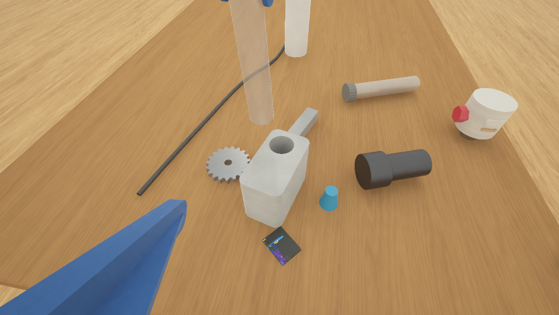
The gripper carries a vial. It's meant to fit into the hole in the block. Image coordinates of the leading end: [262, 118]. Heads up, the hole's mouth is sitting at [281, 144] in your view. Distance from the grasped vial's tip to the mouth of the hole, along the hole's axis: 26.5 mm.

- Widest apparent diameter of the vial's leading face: 22 px
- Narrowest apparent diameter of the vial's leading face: 14 px
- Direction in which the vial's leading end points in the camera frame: [0.06, 0.67, 0.74]
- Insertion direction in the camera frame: [0.00, 0.66, 0.75]
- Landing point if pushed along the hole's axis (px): [263, 137]
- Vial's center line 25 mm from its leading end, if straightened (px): [260, 96]

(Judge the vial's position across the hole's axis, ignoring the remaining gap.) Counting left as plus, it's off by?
19 mm

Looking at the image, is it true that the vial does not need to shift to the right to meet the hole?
No

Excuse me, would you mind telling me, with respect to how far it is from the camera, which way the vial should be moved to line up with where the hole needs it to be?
Nearer the camera

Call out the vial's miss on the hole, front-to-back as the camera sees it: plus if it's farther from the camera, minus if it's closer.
+11 mm

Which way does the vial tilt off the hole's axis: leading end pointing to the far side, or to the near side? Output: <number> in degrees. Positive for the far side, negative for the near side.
-1

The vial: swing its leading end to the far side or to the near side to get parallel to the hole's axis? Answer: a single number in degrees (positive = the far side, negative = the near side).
1
